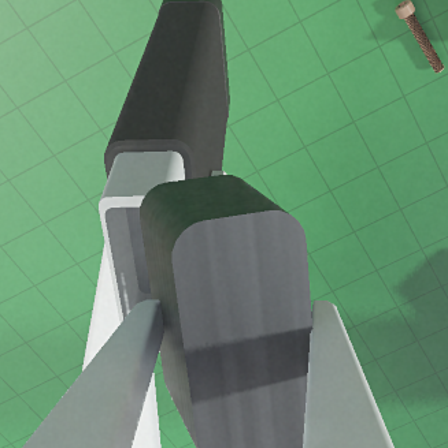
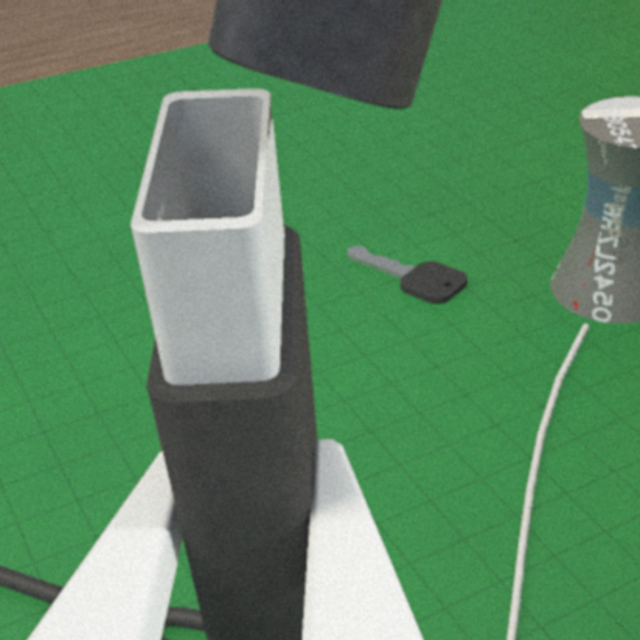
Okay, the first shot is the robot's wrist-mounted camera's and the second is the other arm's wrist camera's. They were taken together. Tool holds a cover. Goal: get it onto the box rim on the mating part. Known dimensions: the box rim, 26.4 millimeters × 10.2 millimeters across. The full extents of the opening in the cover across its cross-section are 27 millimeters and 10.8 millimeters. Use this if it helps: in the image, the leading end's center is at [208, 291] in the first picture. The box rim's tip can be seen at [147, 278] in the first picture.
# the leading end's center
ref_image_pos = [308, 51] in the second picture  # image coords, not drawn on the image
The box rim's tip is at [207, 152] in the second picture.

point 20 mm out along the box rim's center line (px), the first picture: [129, 361]
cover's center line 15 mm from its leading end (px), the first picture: [237, 329]
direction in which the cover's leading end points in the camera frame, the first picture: [-0.39, -0.34, 0.85]
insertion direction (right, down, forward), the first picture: [-0.08, -0.57, 0.82]
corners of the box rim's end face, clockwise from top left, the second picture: [164, 92], [270, 88], [260, 227], [128, 233]
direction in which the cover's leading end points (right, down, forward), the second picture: [-0.28, 0.83, 0.48]
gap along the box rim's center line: 7.5 mm
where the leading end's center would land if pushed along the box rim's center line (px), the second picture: [314, 137]
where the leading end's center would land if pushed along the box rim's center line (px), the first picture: [211, 263]
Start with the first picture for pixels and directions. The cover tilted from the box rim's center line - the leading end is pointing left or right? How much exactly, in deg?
14.5° left
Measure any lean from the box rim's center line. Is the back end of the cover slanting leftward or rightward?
It slants rightward.
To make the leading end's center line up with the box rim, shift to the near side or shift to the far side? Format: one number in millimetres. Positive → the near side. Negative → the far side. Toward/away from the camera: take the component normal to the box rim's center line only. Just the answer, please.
-4.4
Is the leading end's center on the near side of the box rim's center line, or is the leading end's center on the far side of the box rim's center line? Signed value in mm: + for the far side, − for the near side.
-4.4
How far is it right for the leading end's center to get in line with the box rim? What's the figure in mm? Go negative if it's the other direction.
-8.5
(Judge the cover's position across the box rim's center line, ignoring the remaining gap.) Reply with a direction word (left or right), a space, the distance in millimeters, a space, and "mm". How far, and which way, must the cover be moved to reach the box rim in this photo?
left 8.5 mm
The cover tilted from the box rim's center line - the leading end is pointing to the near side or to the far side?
far side
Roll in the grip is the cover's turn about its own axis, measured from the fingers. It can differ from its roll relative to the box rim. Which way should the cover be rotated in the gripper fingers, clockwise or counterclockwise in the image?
Clockwise
